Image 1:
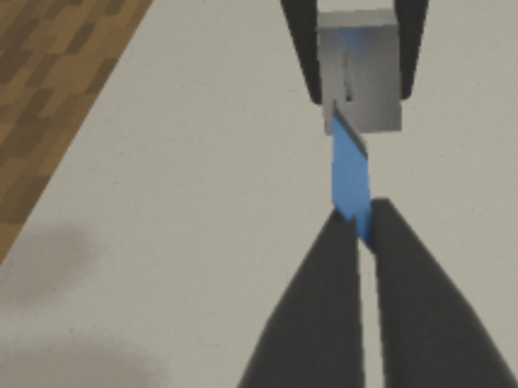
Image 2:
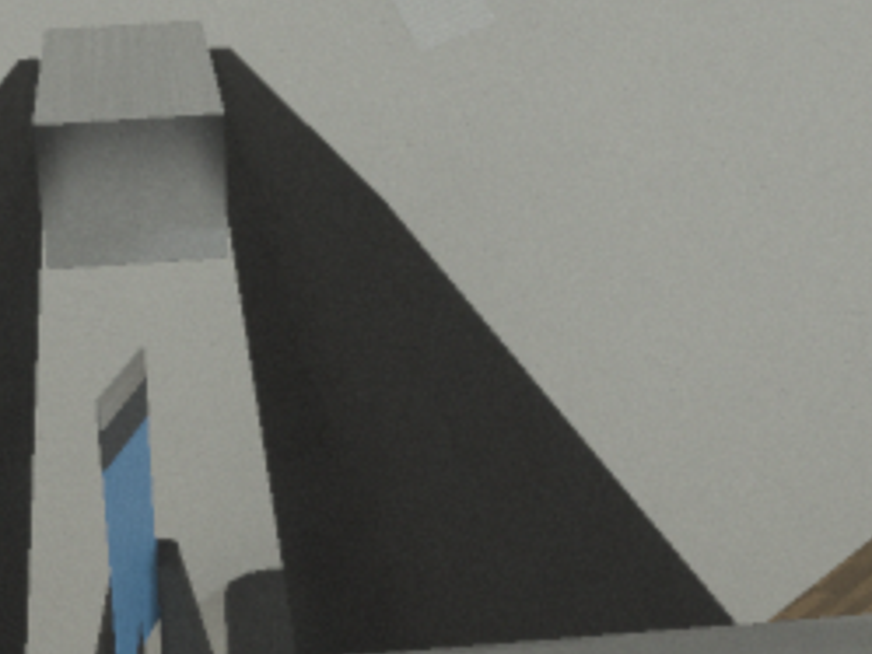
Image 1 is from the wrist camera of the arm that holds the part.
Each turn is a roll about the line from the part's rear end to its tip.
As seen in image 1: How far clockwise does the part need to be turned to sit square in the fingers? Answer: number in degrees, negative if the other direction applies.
31

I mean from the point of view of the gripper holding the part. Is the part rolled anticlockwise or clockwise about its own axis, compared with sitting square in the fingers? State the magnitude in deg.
Anticlockwise, 31°

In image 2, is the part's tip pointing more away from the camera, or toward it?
Toward
